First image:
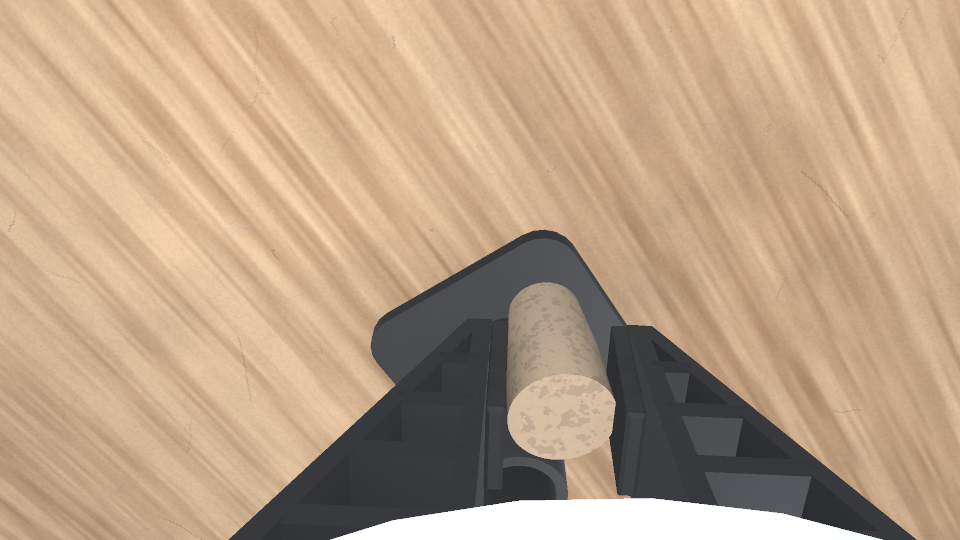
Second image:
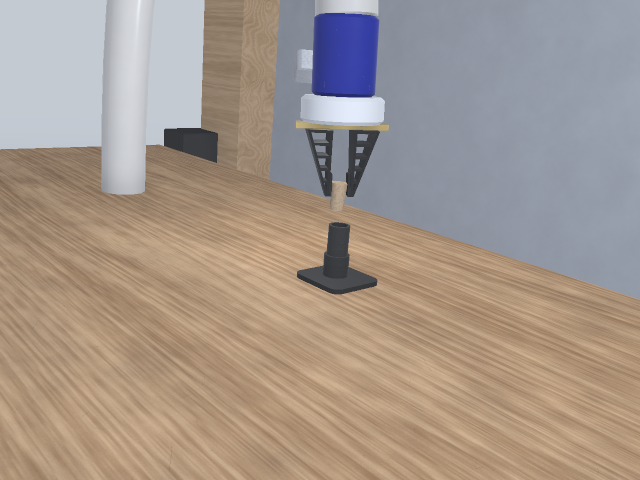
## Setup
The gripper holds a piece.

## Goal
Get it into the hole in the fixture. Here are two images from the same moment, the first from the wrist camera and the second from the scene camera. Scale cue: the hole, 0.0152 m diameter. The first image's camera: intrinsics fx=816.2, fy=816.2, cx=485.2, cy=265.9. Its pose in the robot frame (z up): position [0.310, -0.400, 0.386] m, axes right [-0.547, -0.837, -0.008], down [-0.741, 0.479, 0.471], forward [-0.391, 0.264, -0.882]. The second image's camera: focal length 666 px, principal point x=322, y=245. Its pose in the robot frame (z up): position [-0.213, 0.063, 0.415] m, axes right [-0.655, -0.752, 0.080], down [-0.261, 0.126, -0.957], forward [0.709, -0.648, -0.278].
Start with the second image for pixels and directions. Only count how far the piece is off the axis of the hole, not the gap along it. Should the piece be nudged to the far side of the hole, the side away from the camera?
No

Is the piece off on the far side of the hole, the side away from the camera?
Yes

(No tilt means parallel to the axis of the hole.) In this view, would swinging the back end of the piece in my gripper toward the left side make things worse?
No

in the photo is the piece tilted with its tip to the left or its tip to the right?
left

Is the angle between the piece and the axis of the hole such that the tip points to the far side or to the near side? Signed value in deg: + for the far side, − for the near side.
1

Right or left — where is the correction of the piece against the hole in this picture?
Right

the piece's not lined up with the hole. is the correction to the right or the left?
to the right
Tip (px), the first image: x=544, y=312
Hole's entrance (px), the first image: x=518, y=495
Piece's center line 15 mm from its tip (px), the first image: x=553, y=367
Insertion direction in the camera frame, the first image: [0.01, -0.47, 0.88]
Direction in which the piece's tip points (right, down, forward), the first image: [-0.03, -0.50, 0.87]
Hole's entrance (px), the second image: x=339, y=224
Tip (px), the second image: x=336, y=209
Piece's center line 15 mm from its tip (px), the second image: x=338, y=194
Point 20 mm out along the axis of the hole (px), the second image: x=341, y=203
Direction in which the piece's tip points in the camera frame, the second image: [-0.12, 0.95, 0.30]
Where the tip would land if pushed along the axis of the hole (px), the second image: x=335, y=213
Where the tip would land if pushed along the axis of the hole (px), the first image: x=543, y=301

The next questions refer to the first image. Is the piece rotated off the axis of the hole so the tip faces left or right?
Left

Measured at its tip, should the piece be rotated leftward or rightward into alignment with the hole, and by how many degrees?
Rightward, 2°
